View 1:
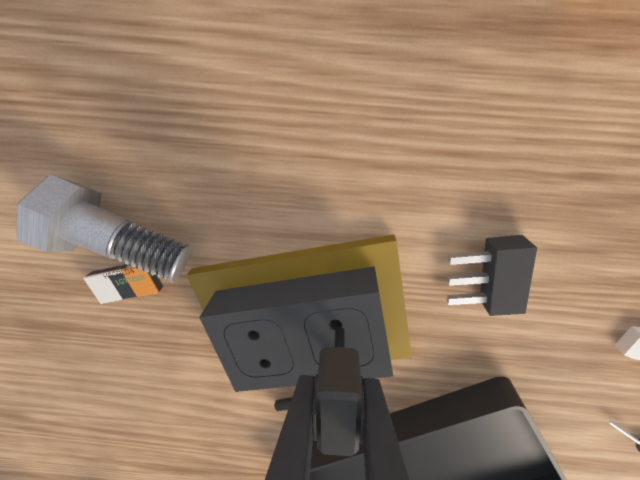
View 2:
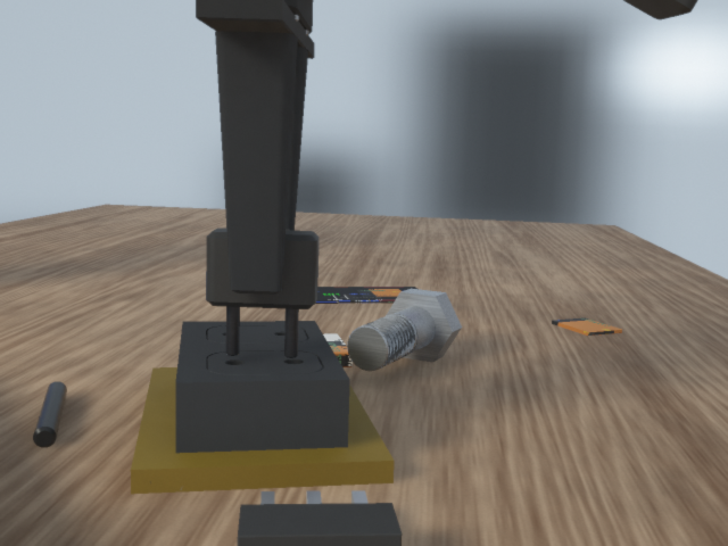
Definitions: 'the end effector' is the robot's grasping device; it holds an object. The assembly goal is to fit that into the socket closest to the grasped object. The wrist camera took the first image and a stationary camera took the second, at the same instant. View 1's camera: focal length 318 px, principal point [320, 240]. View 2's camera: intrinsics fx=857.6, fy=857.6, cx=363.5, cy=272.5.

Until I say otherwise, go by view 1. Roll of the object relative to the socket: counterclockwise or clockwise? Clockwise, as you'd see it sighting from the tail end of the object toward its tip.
Clockwise
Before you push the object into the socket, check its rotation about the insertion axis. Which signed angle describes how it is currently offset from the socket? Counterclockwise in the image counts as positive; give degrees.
-12°
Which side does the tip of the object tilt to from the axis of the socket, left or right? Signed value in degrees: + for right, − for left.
0
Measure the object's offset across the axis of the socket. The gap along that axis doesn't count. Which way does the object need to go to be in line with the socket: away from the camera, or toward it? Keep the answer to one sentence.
It needs to go toward the camera.
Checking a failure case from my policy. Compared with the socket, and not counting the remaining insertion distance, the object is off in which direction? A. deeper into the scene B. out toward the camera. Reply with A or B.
A
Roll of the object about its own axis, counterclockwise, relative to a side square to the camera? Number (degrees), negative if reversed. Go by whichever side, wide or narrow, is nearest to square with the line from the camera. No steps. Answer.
0
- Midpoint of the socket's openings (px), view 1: [339, 340]
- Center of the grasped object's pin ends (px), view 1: [339, 345]
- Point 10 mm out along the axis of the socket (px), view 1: [339, 356]
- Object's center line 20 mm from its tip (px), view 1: [339, 381]
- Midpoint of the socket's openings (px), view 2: [264, 362]
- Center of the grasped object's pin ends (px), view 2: [261, 355]
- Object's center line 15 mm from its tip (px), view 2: [262, 310]
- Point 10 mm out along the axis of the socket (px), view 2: [265, 331]
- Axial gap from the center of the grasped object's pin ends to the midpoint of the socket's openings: 2.1 mm
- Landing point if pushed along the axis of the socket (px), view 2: [261, 362]
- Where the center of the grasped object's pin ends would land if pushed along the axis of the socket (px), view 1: [339, 341]
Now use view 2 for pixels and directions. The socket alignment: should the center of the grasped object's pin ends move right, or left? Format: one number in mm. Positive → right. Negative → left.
0.9
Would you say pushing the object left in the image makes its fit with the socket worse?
Yes
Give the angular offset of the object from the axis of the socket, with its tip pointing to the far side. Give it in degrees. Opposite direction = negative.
0
